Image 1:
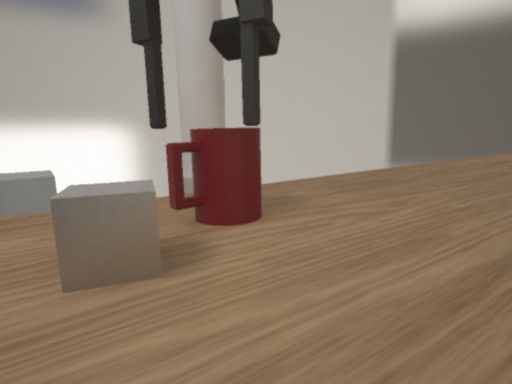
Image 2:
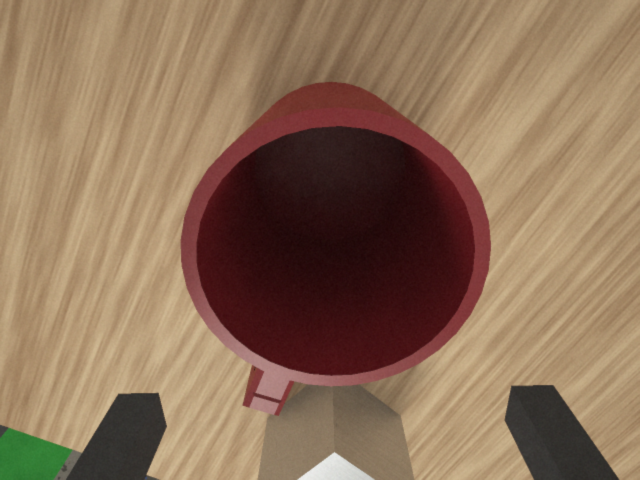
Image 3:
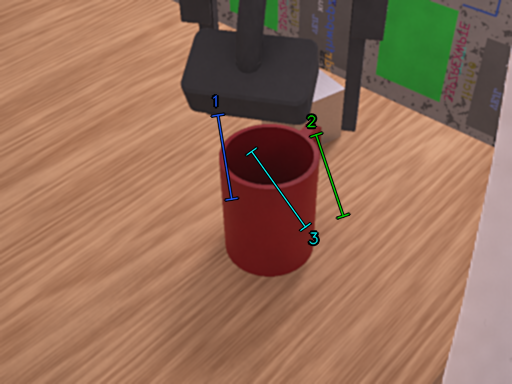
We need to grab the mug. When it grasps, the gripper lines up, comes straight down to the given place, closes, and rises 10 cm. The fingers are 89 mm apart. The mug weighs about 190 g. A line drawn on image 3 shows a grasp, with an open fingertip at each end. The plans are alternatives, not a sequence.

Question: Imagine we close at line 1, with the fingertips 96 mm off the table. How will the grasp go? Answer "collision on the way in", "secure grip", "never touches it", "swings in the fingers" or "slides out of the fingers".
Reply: never touches it

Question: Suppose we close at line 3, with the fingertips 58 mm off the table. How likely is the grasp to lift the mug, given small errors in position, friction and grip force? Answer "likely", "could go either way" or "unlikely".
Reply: likely

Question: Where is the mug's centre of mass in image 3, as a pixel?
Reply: (274, 201)
